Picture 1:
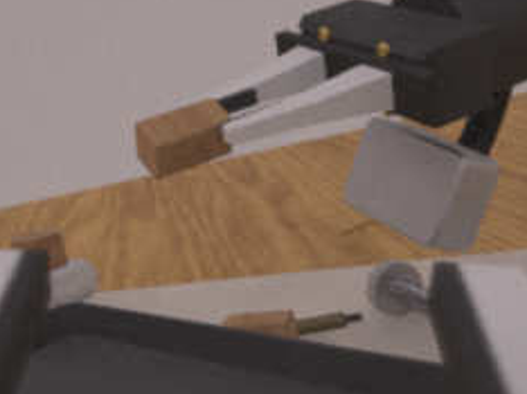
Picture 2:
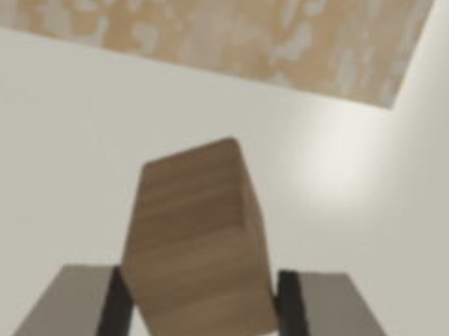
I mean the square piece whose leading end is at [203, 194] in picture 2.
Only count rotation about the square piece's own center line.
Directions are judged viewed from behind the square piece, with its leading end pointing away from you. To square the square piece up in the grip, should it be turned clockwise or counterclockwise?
Clockwise

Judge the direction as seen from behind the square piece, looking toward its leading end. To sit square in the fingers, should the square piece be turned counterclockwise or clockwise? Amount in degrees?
Clockwise, 20°
